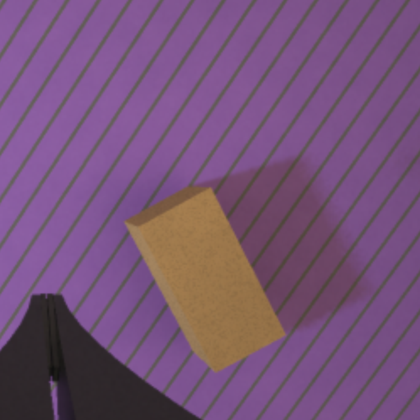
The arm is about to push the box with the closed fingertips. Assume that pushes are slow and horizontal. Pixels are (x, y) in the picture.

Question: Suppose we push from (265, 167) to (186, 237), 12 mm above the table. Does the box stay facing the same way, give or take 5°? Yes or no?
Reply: No
